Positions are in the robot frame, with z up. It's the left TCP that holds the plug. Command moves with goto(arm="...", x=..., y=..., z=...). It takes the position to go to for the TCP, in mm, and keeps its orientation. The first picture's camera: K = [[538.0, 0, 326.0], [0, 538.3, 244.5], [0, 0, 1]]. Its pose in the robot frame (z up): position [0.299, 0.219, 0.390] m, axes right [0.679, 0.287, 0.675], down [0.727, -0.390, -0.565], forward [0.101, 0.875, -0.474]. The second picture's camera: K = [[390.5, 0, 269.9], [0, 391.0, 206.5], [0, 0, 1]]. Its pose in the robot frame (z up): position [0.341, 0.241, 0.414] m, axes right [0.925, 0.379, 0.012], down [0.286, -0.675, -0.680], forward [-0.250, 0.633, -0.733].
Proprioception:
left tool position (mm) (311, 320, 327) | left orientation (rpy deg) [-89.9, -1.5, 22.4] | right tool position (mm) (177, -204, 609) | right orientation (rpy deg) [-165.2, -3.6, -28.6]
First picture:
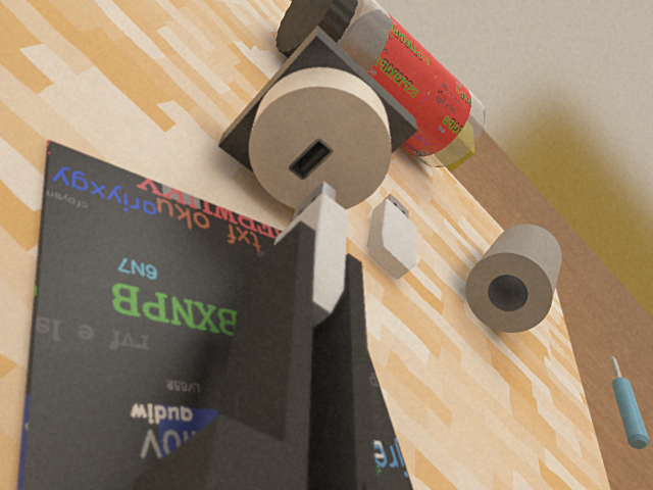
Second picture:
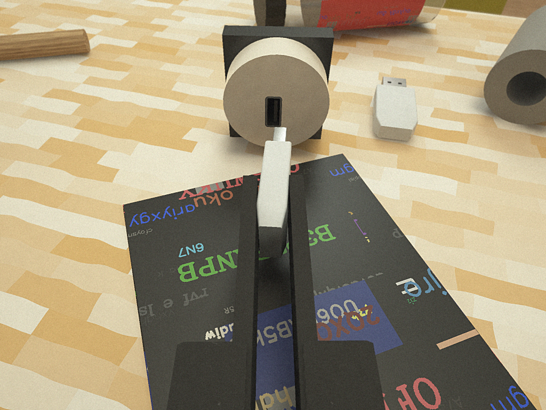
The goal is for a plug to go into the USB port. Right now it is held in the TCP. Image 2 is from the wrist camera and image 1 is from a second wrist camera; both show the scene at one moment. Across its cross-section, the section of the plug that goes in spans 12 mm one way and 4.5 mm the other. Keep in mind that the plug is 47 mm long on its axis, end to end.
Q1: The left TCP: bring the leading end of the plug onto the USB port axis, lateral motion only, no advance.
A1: goto(arm="left", x=308, y=319, z=327)
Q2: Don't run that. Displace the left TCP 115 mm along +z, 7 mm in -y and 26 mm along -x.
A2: goto(arm="left", x=285, y=313, z=442)
